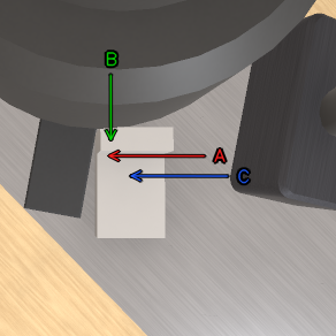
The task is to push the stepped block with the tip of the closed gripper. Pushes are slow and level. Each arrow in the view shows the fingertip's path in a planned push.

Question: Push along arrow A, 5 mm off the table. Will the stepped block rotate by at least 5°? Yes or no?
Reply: Yes
